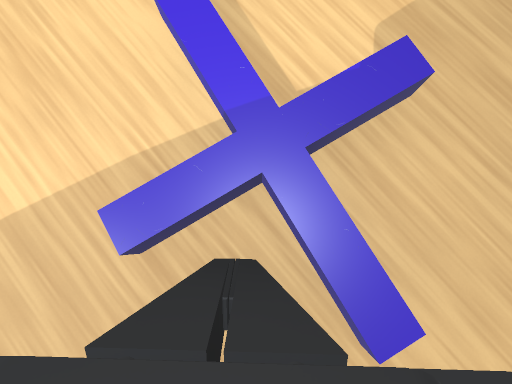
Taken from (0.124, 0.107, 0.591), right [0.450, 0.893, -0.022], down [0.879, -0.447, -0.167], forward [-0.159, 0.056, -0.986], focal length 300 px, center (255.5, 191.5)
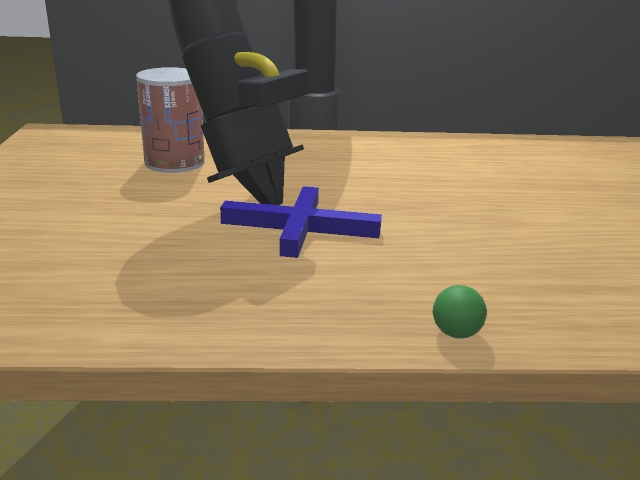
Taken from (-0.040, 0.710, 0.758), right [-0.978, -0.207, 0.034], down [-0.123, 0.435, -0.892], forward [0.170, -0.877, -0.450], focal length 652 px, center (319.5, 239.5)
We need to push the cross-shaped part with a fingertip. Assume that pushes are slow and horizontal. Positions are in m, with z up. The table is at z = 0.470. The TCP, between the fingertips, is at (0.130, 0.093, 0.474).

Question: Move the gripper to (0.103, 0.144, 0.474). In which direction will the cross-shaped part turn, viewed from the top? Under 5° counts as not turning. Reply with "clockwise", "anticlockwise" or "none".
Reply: anticlockwise
